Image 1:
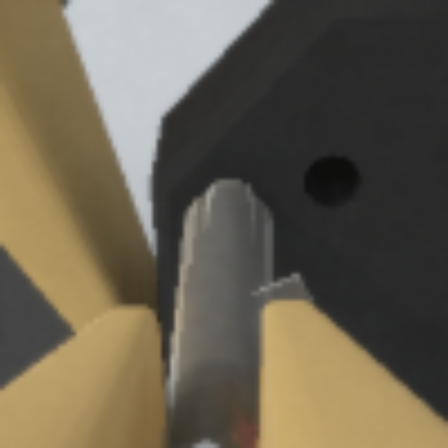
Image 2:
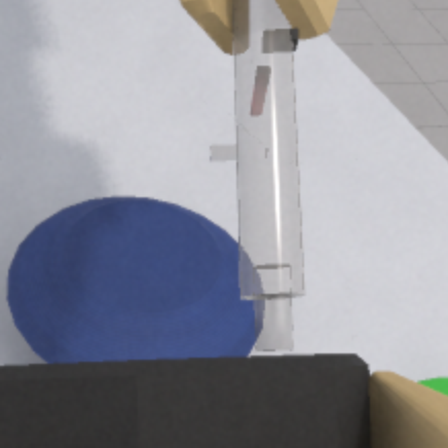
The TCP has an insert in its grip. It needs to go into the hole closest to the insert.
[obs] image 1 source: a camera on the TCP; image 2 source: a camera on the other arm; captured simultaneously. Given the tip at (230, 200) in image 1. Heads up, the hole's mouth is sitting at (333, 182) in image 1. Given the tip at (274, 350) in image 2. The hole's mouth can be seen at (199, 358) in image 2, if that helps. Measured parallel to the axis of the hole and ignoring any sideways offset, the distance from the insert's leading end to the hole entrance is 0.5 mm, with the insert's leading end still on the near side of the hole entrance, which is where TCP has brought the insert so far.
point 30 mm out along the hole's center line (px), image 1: (352, 376)
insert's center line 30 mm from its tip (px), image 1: (218, 399)
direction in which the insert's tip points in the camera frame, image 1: [0.00, -0.40, 0.92]
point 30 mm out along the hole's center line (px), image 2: (188, 68)
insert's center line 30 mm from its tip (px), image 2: (263, 51)
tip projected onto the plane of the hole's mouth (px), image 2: (274, 355)
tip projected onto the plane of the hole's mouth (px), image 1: (230, 197)

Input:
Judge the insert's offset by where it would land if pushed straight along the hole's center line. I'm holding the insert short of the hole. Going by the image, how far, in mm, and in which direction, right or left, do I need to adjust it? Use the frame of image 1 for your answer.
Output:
7.7 mm, right

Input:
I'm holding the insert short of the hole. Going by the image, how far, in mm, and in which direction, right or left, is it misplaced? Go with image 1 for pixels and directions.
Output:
7.7 mm, left

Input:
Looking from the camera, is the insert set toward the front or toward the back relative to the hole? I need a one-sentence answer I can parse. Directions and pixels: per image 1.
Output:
It is set toward the back.

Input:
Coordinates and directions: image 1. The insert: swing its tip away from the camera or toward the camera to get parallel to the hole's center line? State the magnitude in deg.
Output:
0.0 deg

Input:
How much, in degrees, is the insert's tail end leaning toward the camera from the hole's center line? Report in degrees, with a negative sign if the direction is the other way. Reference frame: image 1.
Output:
0.0

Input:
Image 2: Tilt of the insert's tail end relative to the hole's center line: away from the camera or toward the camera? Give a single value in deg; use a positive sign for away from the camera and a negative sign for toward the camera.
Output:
0.0
